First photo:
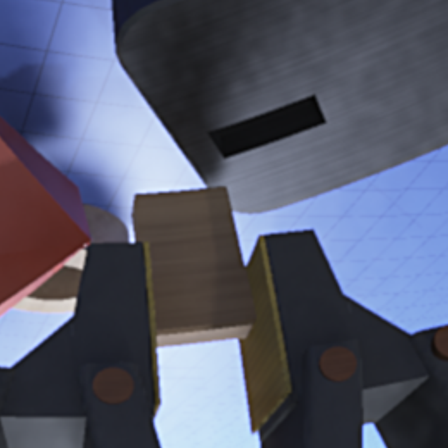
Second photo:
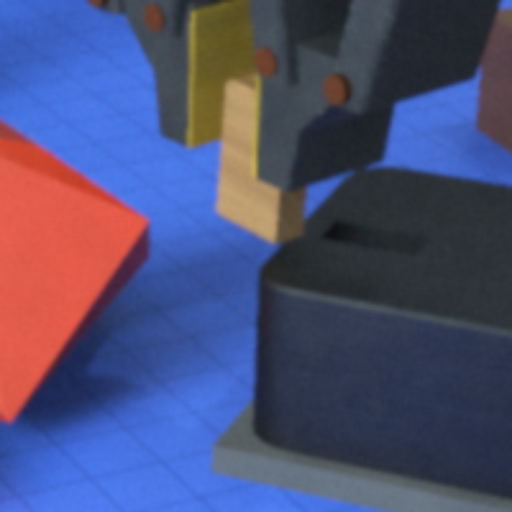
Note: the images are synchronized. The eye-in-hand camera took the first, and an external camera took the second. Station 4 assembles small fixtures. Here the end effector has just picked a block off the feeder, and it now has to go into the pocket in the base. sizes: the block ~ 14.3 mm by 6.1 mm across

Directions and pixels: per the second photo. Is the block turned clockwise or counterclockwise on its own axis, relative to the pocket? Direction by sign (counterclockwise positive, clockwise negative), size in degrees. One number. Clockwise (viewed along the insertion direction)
-27
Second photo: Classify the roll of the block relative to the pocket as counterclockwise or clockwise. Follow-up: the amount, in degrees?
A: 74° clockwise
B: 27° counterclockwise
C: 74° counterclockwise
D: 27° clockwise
D
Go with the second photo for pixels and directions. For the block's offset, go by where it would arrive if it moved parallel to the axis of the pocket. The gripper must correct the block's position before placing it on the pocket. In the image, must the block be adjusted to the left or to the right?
To the right
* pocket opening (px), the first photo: (268, 128)
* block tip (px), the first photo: (178, 198)
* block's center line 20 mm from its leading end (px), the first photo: (198, 312)
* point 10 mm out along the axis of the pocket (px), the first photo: (281, 184)
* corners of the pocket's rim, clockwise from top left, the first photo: (207, 132), (315, 93), (327, 123), (224, 159)
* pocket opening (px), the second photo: (375, 237)
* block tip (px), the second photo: (259, 227)
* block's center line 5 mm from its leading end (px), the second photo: (261, 199)
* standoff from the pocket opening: 1.9 mm
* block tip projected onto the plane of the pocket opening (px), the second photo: (258, 237)
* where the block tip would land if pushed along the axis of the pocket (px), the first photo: (176, 188)
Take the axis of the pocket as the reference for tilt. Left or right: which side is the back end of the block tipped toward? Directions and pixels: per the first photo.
Right
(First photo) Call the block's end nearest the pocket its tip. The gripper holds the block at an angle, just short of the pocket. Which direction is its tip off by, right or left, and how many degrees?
Left, 3 degrees
